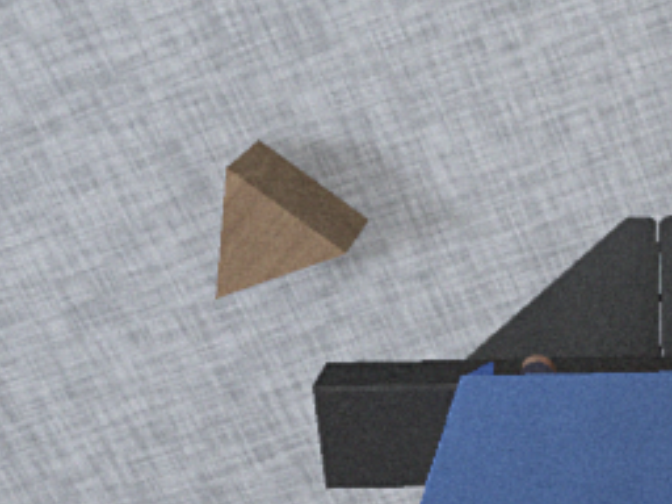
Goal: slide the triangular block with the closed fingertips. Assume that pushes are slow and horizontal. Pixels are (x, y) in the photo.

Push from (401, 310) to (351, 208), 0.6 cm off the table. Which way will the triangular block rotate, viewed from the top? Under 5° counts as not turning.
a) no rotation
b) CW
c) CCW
c

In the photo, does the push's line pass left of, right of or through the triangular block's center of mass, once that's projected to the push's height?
Right of it
